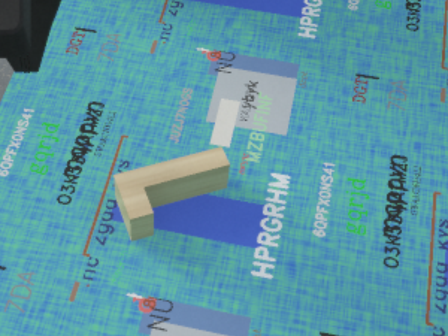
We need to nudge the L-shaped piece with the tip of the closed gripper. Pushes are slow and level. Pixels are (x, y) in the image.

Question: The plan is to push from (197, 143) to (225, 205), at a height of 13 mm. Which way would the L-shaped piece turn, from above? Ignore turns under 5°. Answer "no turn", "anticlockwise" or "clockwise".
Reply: clockwise
